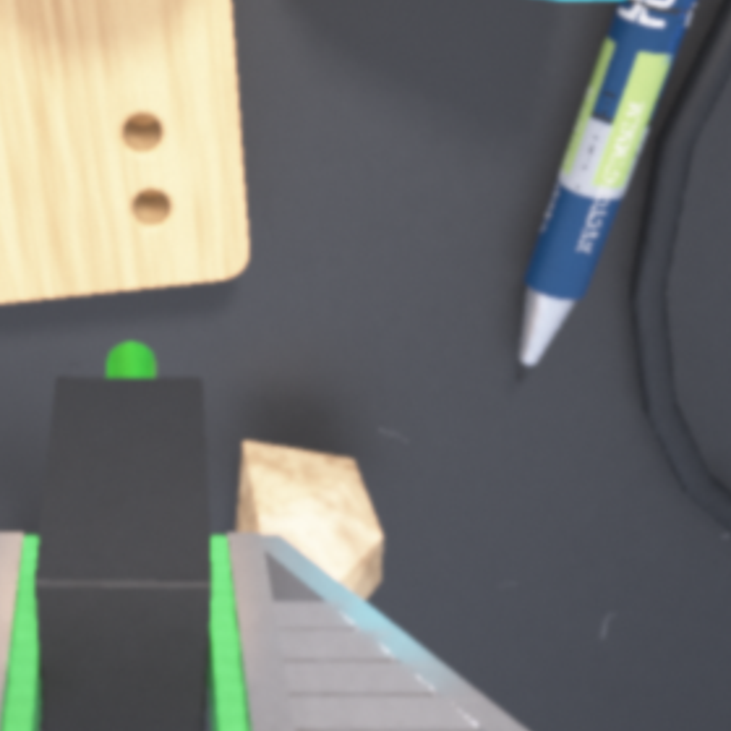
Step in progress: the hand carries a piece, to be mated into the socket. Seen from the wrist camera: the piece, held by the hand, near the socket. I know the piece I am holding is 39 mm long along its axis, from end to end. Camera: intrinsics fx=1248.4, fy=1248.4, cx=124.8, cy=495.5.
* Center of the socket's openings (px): (147, 173)
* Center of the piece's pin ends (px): (131, 411)
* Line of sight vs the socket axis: 23 degrees
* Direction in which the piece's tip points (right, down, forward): [0.02, -0.63, 0.78]
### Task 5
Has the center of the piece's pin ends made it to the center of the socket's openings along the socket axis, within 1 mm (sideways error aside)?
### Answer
No
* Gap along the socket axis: 73.1 mm
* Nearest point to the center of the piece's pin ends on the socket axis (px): (146, 451)
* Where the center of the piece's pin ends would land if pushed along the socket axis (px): (136, 141)
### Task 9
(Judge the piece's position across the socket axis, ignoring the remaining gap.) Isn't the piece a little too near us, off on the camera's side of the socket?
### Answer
Yes
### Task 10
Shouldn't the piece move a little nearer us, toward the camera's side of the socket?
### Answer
No
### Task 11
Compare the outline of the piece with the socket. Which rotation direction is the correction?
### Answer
Counterclockwise
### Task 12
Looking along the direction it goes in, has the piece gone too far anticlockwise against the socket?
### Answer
No
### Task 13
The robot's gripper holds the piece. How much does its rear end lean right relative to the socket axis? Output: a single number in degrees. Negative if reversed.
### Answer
0
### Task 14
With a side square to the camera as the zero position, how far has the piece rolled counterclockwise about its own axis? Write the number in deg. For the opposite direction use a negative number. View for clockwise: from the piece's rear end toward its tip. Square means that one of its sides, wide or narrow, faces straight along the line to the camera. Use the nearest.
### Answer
1
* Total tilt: 2 degrees
